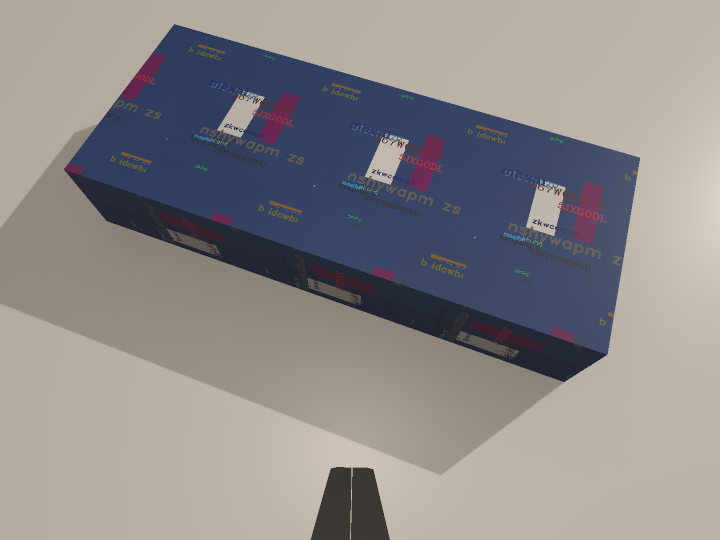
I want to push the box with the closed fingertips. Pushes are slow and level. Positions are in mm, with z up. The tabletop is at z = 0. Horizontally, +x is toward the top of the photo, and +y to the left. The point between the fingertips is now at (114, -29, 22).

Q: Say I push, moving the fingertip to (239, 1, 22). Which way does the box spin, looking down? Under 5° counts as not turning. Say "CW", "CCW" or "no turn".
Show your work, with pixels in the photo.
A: The push goes from (351, 472) to (275, 117).
In the photo, it goes mostly up.
The center of mass is at (356, 191). Projected to the push's height, it's at (356, 181).
The push's line passes left of the center of mass.
Pushing up, left of the center of mass, turns it clockwise.
Answer: CW

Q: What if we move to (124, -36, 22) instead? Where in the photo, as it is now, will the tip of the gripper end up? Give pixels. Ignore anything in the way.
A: (377, 433)

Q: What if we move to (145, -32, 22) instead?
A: (362, 361)

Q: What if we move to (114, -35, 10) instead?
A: (373, 475)
